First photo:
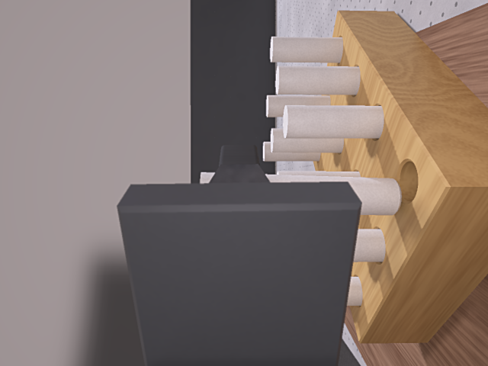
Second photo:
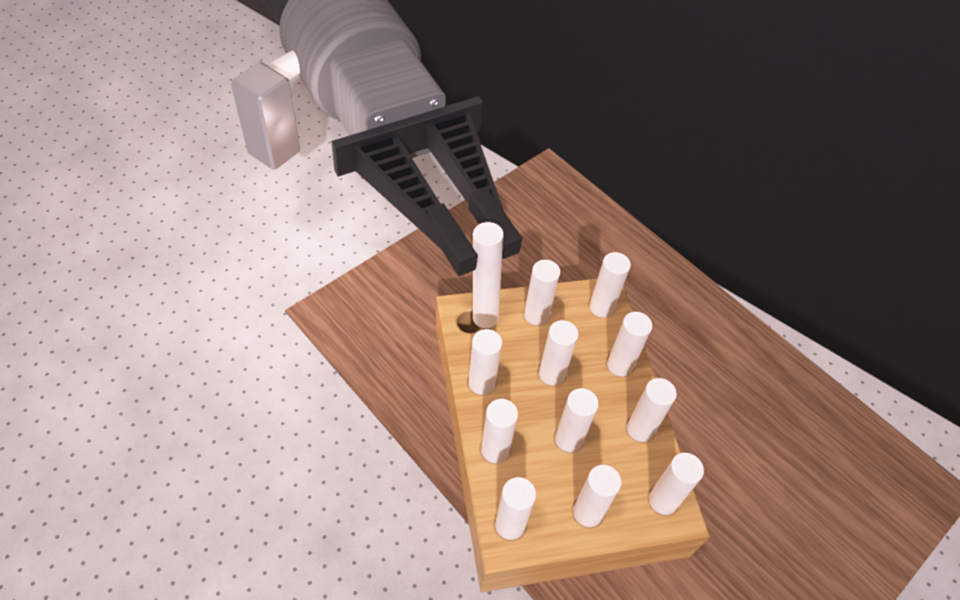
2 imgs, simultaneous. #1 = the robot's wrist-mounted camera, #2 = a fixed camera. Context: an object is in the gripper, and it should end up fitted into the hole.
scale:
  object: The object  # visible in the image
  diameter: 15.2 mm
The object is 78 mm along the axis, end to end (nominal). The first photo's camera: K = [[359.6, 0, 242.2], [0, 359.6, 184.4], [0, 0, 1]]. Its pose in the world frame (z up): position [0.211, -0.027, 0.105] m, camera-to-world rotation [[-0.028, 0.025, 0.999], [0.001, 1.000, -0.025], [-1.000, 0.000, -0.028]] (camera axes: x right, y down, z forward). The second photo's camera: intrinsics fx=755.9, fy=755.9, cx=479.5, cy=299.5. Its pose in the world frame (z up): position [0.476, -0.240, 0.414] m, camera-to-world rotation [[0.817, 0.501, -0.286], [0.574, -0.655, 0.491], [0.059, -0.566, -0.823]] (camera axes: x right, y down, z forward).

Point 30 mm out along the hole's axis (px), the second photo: [472, 292]
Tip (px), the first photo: [393, 196]
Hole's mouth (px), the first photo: [406, 181]
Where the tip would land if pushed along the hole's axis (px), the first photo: [398, 196]
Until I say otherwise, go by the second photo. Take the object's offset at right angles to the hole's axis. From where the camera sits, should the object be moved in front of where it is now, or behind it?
in front
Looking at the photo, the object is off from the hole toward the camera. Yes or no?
No
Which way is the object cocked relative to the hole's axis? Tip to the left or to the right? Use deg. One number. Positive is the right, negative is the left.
3
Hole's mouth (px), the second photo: [470, 321]
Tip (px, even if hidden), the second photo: [485, 318]
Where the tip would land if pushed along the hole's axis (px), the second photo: [485, 320]
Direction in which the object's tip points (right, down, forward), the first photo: [1.00, 0.03, 0.07]
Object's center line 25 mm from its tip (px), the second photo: [486, 294]
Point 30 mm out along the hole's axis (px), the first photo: [330, 181]
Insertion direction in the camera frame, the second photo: [-0.06, 0.57, 0.82]
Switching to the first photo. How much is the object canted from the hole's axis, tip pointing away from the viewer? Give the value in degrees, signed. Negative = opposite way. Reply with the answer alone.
2
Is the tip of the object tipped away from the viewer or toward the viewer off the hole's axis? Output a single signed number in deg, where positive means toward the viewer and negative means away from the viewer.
-2
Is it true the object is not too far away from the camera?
No
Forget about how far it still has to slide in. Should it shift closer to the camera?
Yes
